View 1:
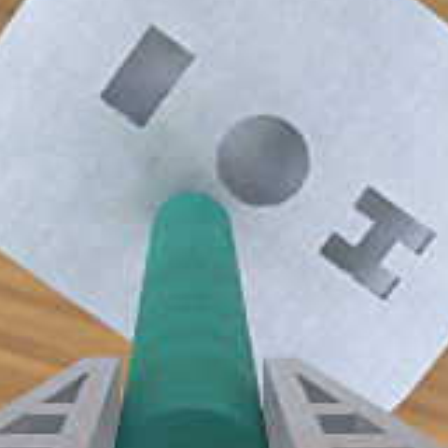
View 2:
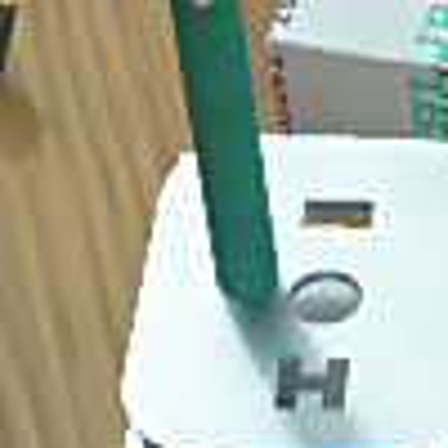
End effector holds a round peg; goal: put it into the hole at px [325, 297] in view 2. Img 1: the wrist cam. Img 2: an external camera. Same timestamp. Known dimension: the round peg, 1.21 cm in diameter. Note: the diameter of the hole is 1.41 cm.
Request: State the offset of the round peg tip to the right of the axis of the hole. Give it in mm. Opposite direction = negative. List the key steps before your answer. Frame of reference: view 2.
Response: Tip at (248, 280), hole at (325, 297)
Gap along the axis ≈ 1.1 mm
Pushed straight in, it lands at (248, 284)
Its miss has a component of 73.9 px left
Scale that way ≈ 5.38 px/mm
Offset = 73.9 / 5.38 = 13.7 mm
=> -13.7

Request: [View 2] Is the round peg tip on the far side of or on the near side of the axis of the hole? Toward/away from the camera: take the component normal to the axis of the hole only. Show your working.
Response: Tip at (248, 280), hole at (325, 297)
Gap along the axis ≈ 1.1 mm
Pushed straight in, it lands at (248, 284)
Its miss has a component of 22.1 px to the far side
Scale that way ≈ 3.88 px/mm
Offset = 22.1 / 3.88 = 5.7 mm
=> Far side
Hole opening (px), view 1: (263, 161)
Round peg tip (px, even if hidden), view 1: (191, 230)
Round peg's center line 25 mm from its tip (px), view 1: (191, 275)
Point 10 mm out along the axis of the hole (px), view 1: (267, 173)
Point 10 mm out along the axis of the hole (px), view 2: (320, 256)
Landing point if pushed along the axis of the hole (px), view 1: (191, 228)
